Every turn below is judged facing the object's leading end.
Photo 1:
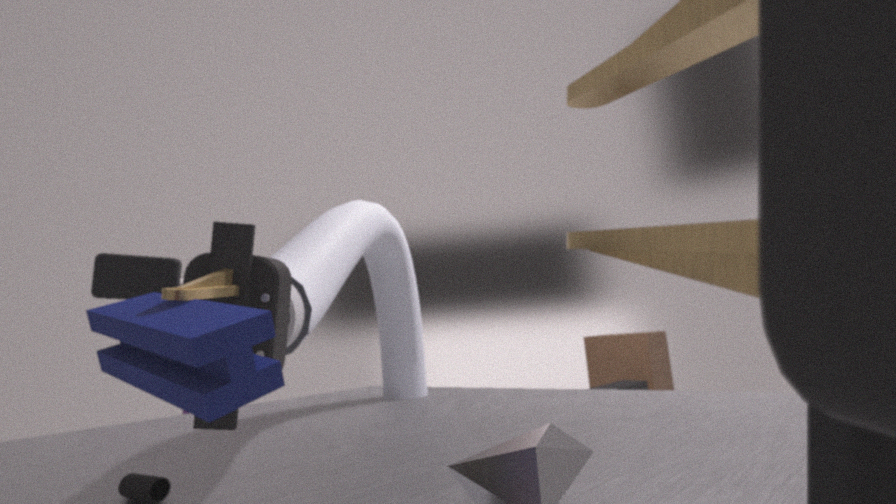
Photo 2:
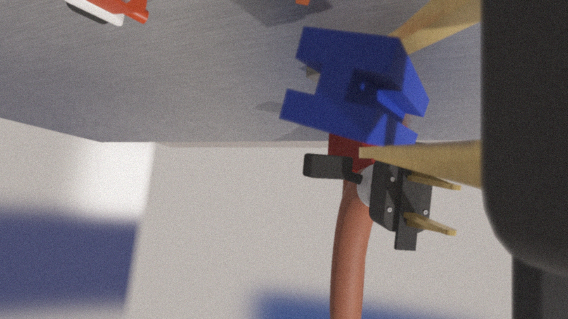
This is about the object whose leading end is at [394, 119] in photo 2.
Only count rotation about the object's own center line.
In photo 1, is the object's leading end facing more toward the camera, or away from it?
Toward
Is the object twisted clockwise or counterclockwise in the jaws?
Counterclockwise
